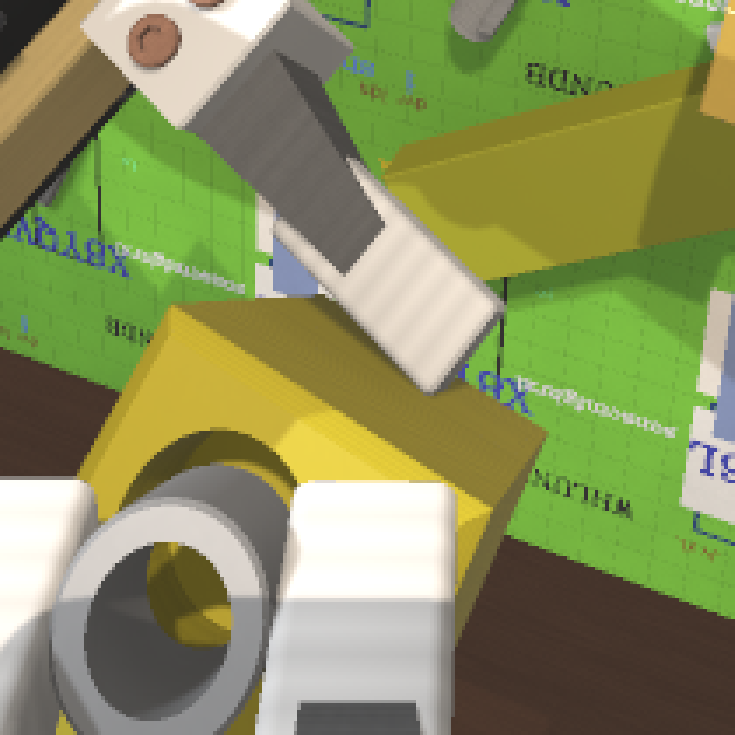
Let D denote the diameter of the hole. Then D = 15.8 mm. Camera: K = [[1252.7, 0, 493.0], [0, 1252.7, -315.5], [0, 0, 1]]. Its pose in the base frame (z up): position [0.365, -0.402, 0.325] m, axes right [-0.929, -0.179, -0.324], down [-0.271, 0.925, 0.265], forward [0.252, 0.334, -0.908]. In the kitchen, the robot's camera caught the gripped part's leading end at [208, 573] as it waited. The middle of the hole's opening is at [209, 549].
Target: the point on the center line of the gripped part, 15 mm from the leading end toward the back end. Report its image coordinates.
[159, 628]
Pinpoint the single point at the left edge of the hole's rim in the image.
[109, 547]
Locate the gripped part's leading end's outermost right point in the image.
[302, 573]
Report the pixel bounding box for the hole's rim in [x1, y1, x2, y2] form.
[108, 429, 311, 678]
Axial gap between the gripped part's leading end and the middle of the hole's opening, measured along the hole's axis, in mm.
7.8 mm
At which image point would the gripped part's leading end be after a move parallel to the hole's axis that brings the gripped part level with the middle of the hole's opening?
[242, 551]
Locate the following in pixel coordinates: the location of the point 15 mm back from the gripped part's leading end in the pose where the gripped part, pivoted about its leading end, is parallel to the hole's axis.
[126, 628]
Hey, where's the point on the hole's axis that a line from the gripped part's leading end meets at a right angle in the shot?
[173, 572]
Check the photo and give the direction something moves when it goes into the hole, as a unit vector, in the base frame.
[0.00, 0.67, -0.74]
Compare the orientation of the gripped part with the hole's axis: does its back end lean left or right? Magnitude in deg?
right, 8°
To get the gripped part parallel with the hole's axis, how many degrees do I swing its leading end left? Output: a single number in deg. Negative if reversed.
-8
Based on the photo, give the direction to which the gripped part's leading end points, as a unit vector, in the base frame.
[0.12, 0.70, -0.71]
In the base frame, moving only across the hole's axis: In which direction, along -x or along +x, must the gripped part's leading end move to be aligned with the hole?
+x
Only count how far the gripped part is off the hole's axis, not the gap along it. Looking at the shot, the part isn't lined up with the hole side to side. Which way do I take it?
Left
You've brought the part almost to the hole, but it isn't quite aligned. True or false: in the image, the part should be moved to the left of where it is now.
True
